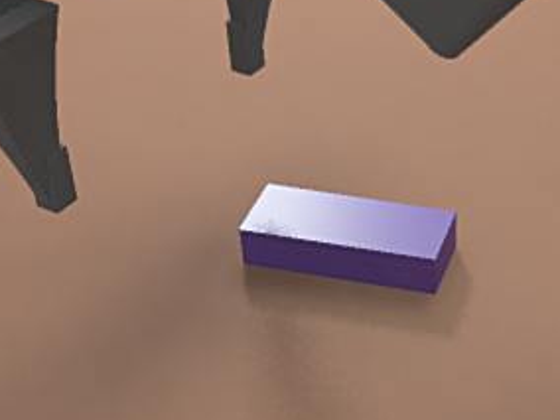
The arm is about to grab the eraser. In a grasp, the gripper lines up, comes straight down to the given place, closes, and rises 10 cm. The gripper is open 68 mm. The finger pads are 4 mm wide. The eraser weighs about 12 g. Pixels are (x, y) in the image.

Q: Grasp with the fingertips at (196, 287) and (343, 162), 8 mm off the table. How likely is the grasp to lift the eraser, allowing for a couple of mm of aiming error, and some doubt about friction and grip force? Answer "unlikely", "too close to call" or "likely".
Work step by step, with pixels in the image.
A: Way in: clear.
The fingers overlap it by 4 mm from their tips.
Width at the pads: 24 mm
Once gripped, the pads press on it about 10° from head-on.
Weight: about 12 g
Center of mass: (349, 237), 22 mm horizontally from the middle of where it's gripped
The pads can hold that.
Answer: likely
